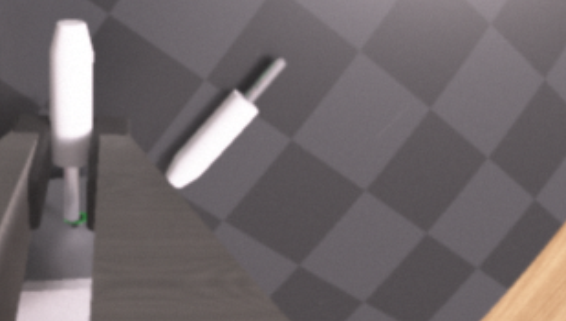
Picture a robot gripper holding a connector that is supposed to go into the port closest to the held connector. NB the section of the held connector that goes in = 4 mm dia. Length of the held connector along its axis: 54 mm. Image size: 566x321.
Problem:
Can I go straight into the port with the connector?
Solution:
No. Swing the connector's tail end 6.6 degrees left, pivoting on its tip. Shift the connector 0.12 cm right and 0.33 cm farther from the camera. Then guide it straight in.

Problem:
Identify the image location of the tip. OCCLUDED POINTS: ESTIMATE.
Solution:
(71, 219)

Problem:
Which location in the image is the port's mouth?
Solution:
(76, 217)

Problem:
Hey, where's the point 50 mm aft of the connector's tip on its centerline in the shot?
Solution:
(71, 39)

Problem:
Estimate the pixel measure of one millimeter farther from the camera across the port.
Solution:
1.8

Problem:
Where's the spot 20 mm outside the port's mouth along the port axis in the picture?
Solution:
(67, 152)

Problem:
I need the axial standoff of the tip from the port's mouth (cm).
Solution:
0.17 cm

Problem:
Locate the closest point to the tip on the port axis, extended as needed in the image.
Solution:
(75, 212)

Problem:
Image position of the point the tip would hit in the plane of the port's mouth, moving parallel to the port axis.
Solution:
(72, 224)

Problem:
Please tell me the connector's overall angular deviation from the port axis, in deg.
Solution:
6.7 degrees

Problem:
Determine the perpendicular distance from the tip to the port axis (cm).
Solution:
0.35 cm
